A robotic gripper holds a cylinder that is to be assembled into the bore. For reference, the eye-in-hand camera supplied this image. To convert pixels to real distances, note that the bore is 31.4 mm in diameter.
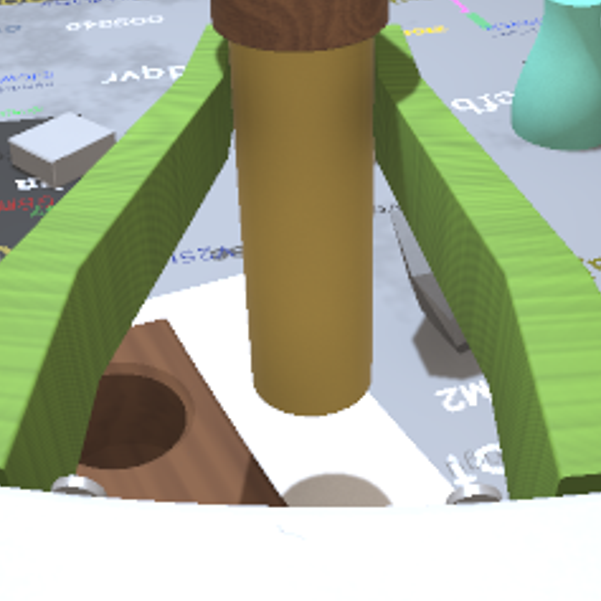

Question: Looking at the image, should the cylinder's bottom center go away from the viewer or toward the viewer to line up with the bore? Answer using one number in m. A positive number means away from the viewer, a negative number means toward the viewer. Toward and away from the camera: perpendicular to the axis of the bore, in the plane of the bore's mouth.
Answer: -0.005
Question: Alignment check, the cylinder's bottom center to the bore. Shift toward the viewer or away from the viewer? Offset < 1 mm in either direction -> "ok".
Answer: toward
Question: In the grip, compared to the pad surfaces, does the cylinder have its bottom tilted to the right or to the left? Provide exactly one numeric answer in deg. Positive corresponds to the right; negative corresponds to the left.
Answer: 1
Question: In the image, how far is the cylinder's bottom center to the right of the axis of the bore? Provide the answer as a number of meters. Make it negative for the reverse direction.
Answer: 0.045
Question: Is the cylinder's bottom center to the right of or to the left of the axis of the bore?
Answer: right
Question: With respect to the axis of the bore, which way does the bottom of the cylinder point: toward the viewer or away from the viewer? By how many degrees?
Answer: toward, 1 degree
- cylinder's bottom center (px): [312, 382]
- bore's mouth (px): [115, 413]
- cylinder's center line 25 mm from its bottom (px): [309, 297]
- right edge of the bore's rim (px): [185, 409]
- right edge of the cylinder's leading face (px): [362, 376]
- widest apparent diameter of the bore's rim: 140 px
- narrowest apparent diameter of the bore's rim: 94 px
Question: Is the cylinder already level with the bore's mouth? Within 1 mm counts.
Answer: yes
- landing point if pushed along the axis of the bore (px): [312, 383]
